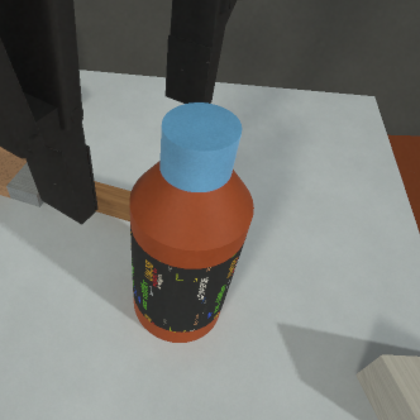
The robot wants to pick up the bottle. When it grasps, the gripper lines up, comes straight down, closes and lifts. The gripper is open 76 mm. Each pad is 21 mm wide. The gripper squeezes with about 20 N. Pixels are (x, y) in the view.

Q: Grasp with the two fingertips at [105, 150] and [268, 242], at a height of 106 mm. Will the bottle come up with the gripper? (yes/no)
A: yes
